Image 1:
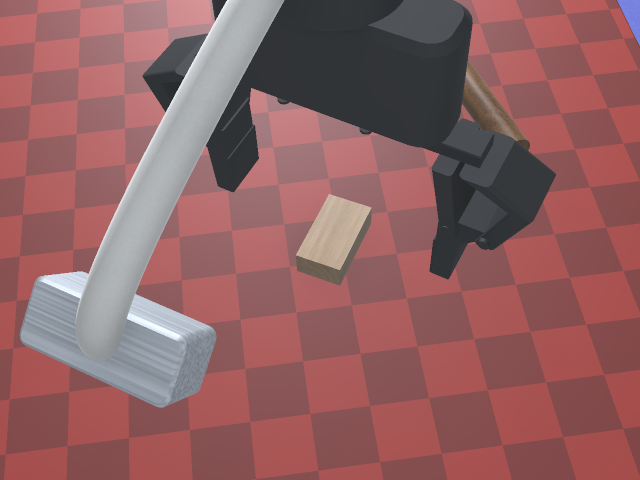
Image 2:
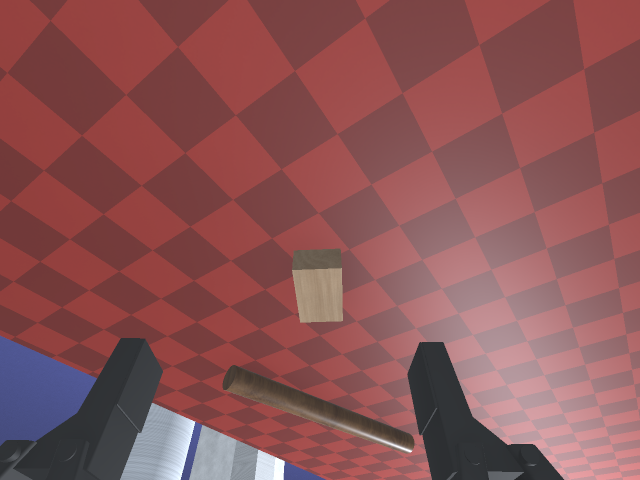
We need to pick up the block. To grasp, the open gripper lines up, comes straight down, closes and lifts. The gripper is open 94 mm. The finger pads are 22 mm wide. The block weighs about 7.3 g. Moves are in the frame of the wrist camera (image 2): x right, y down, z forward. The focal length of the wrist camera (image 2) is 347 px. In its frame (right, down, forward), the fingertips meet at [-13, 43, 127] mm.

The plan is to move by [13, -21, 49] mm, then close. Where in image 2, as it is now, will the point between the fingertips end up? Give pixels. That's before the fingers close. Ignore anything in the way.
[319, 283]

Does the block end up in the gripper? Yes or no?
Yes

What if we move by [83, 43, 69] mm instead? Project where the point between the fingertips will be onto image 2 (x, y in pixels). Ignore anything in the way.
[444, 392]

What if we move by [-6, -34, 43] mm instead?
[282, 257]

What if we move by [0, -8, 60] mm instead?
[296, 305]

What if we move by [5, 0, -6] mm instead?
[298, 362]
